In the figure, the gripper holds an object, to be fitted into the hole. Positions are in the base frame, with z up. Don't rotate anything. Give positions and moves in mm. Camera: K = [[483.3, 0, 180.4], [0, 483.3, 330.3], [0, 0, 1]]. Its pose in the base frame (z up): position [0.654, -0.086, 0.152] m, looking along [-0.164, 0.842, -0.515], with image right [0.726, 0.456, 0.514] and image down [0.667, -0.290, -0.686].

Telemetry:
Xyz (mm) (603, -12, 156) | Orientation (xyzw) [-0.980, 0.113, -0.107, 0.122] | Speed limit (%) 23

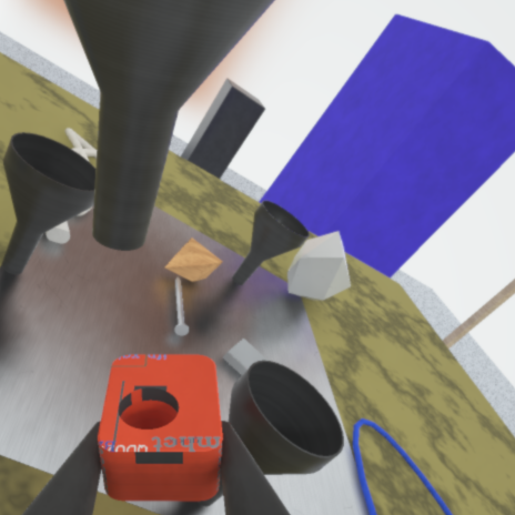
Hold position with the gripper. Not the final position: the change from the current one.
(0, 0, 0)
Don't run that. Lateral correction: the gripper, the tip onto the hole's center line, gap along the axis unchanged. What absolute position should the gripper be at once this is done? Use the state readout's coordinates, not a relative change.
(600, -1, 157)
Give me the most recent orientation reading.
[-0.980, 0.113, -0.107, 0.122]
